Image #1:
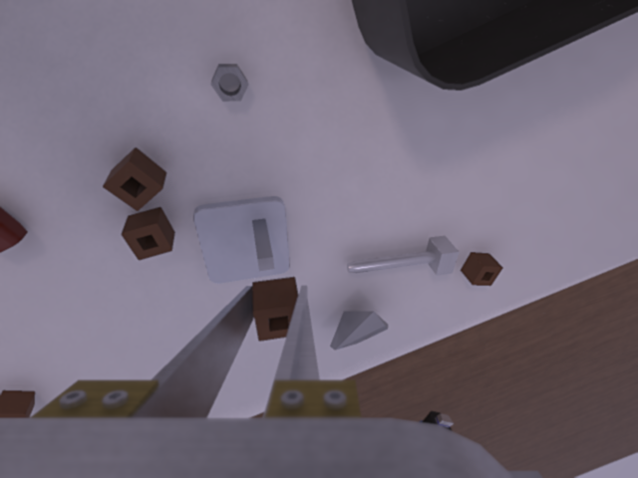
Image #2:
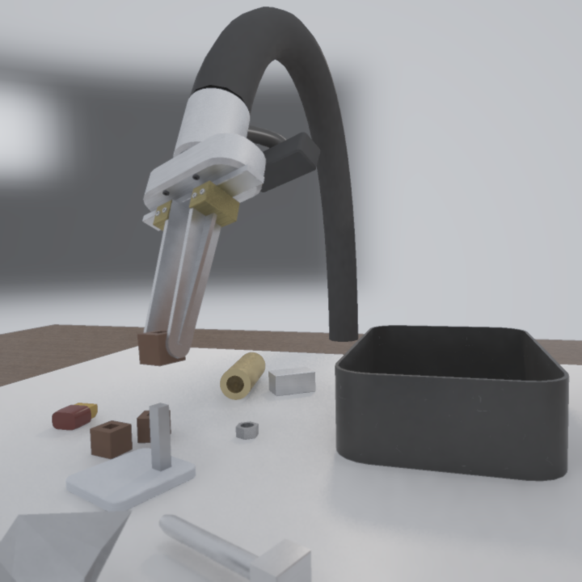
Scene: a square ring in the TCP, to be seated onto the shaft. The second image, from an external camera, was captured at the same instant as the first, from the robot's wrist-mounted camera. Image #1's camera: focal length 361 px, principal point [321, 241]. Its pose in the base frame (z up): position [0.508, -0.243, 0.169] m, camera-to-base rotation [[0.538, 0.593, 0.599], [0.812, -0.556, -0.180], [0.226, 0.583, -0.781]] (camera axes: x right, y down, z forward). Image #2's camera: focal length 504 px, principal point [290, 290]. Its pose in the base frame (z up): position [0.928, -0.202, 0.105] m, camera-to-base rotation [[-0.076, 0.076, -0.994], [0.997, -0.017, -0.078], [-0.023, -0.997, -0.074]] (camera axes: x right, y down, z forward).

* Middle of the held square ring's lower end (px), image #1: [275, 294]
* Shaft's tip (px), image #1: [266, 264]
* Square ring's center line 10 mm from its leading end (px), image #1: [277, 308]
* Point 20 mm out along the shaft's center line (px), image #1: [270, 288]
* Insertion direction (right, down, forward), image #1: [-0.23, -0.58, 0.78]
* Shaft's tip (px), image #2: [159, 405]
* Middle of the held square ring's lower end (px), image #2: [162, 362]
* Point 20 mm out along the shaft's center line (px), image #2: [157, 374]
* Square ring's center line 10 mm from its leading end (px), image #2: [161, 346]
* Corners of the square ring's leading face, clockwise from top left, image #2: [138, 364], [165, 358], [186, 360], [160, 366]
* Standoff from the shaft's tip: 27 mm
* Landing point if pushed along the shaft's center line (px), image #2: [164, 404]
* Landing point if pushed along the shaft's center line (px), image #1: [269, 259]
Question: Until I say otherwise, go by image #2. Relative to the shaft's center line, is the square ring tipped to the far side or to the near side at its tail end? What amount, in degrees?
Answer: Far side, 2.2°
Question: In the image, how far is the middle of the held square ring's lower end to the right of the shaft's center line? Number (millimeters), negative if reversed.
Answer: 3
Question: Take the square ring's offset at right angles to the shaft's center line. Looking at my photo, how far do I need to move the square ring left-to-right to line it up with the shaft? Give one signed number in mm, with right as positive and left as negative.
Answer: -3 mm
